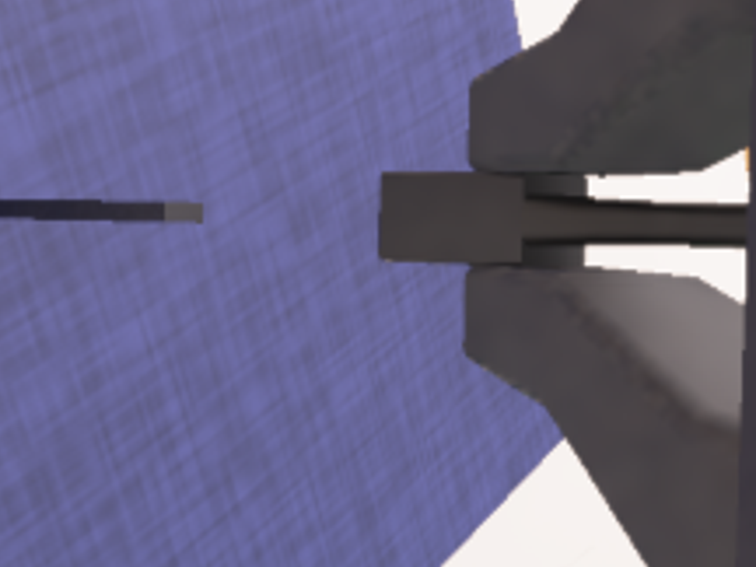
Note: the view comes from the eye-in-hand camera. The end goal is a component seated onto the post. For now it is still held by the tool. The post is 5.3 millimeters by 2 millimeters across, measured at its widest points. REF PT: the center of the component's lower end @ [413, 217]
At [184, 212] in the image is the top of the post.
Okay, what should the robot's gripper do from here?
It's lined up and straight, so push it straight on.
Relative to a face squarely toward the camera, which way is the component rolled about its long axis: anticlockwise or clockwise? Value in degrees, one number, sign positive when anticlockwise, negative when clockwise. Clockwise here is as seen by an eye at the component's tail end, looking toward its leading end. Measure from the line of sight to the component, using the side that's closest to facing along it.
0
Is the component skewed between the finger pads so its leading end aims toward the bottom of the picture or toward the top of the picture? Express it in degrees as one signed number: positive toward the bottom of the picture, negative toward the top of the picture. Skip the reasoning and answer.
0
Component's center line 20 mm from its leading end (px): [614, 222]
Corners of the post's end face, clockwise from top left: [165, 201], [202, 202], [202, 223], [164, 222]
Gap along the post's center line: 27 mm
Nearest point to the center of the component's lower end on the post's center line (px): [413, 216]
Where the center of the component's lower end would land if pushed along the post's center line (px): [184, 212]
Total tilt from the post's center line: 0°
